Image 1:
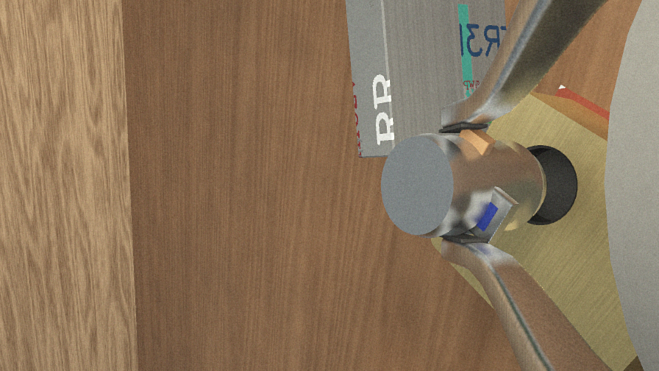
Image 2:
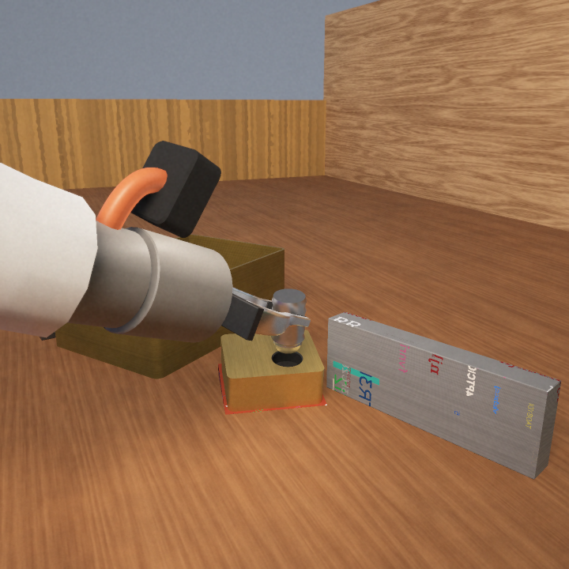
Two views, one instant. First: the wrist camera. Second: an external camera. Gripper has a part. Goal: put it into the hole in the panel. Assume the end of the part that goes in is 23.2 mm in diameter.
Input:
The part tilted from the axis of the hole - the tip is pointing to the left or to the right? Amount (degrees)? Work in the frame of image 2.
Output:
0°
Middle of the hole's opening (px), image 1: [538, 185]
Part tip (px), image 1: [520, 185]
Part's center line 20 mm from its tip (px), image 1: [480, 185]
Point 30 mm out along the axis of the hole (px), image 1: [479, 185]
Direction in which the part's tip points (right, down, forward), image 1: [0.80, 0.00, 0.60]
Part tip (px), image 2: [287, 347]
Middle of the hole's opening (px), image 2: [287, 358]
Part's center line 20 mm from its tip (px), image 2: [288, 326]
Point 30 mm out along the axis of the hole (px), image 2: [288, 325]
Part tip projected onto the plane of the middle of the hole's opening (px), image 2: [287, 358]
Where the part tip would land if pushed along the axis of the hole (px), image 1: [538, 185]
